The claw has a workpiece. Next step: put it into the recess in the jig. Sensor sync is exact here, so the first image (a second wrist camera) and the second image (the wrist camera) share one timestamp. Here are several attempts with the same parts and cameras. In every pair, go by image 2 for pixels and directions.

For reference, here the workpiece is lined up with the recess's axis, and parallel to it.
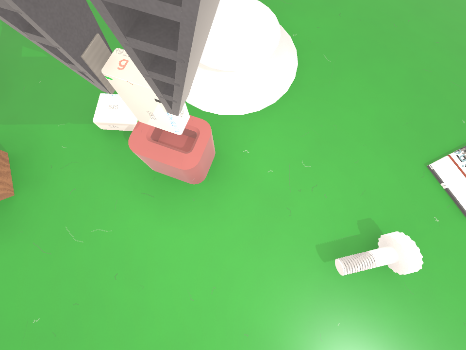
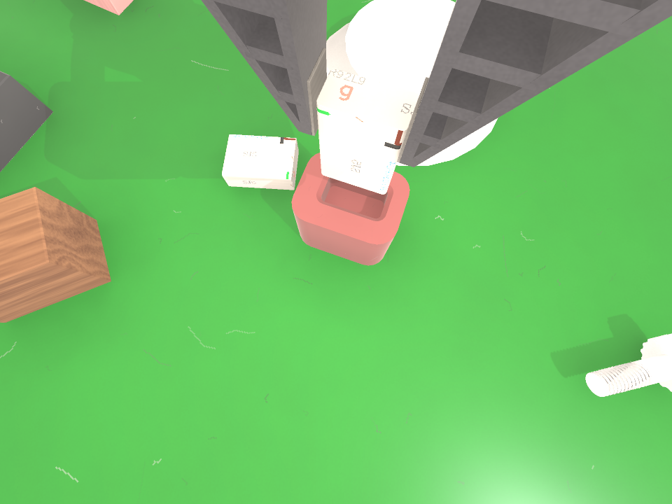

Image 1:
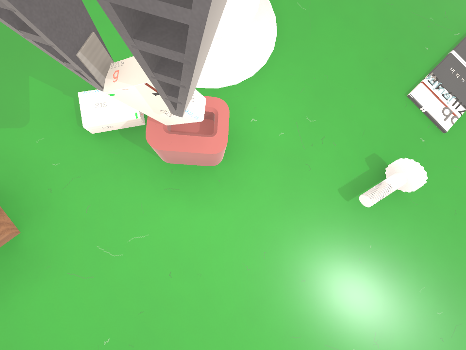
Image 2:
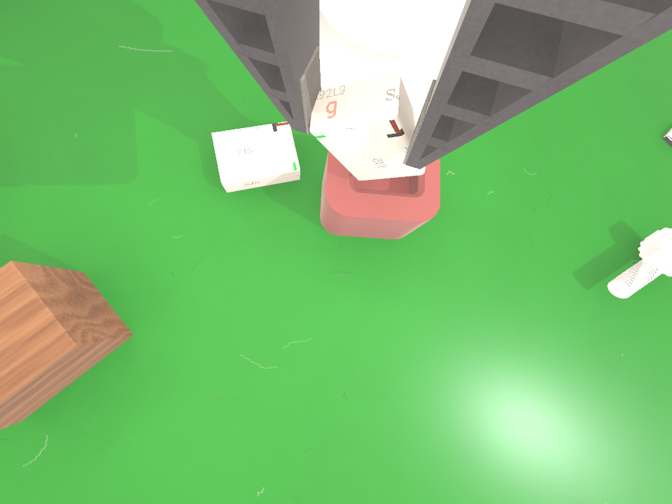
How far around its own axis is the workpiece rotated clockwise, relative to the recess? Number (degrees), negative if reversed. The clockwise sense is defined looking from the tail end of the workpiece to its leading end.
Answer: 2
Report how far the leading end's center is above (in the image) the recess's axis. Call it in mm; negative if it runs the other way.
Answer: -1
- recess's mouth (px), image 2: (387,173)
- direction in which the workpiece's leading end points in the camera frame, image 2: [0.43, 0.17, 0.88]
